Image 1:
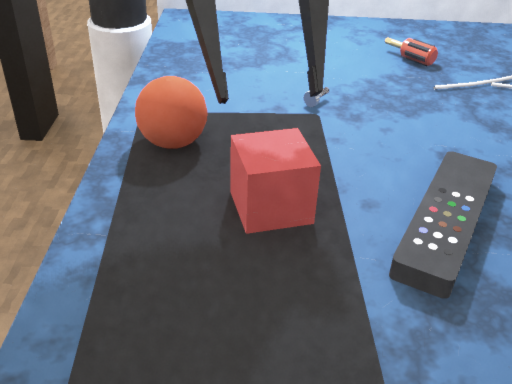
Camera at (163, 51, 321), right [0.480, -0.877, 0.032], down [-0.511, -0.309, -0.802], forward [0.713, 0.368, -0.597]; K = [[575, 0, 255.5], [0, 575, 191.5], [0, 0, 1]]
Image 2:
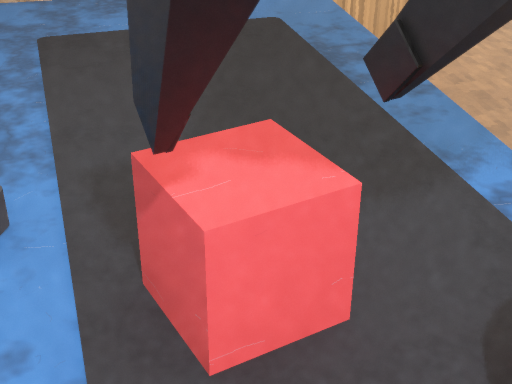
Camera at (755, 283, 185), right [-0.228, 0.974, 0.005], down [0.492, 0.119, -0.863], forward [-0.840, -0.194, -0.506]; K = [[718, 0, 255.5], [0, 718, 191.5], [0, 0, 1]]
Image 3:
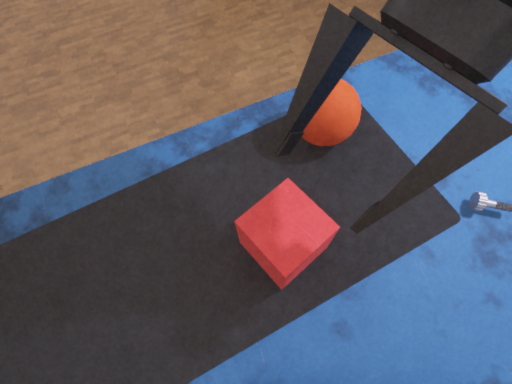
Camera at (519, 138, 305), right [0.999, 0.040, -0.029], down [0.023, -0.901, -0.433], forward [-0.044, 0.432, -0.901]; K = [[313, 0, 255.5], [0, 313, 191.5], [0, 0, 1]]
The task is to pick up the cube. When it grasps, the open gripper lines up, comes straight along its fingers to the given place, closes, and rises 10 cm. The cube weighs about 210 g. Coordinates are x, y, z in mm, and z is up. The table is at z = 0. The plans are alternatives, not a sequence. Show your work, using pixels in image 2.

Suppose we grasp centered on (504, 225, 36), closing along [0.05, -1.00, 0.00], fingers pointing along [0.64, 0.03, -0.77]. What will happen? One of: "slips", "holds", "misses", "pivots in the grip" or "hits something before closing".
Open fingertips: (169, 179) and (345, 196)
Their height above the table: 36 mm
Way in: clear.
The fingers overlap it by 28 mm from their tips.
They meet a corner or a slope.
That's too steep for friction to hold.
Answer: slips

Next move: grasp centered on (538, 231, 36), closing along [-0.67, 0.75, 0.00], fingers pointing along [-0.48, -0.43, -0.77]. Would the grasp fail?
Open fingertips: (157, 259) and (332, 207)
Their height above the table: 36 mm
Way in: clear.
The fingers overlap it by 36 mm from their tips.
Width at the pads: 61 mm
Once gripped, the pads press on it head-on.
Weight: about 210 g
Center of mass: (242, 237)
The pads can hold that.
Answer: No

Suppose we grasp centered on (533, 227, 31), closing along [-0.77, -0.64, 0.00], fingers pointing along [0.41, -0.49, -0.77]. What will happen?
Open fingertips: (204, 190) and (289, 288)
Their height above the table: 31 mm
Way in: clear.
The fingers overlap it by 43 mm from their tips.
Width at the pads: 62 mm
Once gripped, the pads press on it head-on.
Weight: about 210 g
Center of mass: (242, 237)
The pads can hold that.
Answer: It's held firmly, and lifts cleanly.

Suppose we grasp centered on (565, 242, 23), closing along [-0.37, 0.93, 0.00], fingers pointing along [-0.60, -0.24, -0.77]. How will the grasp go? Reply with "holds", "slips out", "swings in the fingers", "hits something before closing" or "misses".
Open fingertips: (157, 321) and (367, 300)
Their height above the table: 23 mm
Way in: clear.
The fingers overlap it by 17 mm from their tips.
They meet a corner or a slope.
That's too steep for friction to hold.
Answer: slips out

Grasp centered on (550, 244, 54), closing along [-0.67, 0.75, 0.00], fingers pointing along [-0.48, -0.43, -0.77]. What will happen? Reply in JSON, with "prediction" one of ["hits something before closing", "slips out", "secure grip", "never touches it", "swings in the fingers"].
Open fingertips: (179, 241) and (366, 187)
Their height above the table: 54 mm
Way in: clear.
The fingers overlap it by 11 mm from their tips.
Width at the pads: 61 mm
Once gripped, the pads press on it head-on.
Weight: about 210 g
Center of mass: (242, 237)
The pads can hold that.
Answer: {"prediction": "secure grip"}
